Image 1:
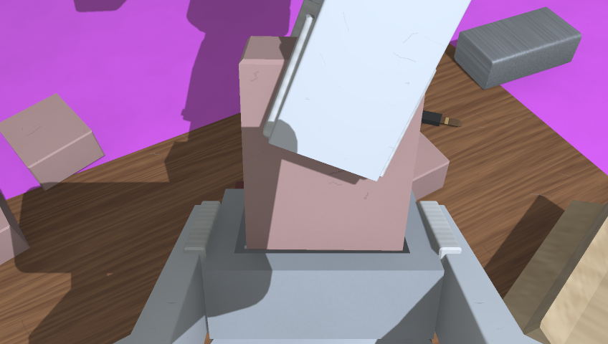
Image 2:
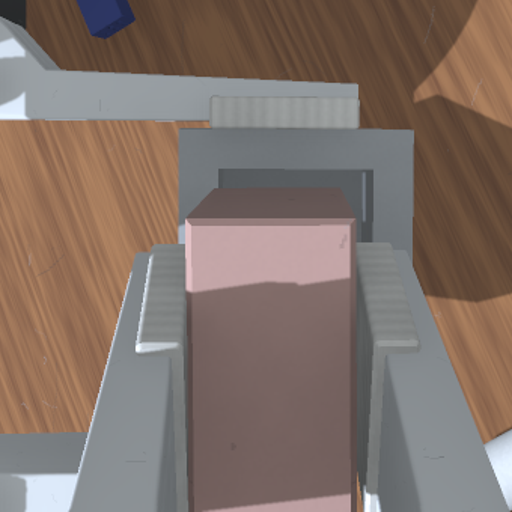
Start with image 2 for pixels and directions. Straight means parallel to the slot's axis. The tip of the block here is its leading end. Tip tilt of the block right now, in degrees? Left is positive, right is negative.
-2°
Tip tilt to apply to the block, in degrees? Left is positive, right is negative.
+2°
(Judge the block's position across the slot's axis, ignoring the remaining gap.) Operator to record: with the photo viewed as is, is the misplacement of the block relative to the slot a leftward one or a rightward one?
Leftward
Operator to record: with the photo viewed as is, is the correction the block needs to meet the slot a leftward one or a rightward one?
Rightward
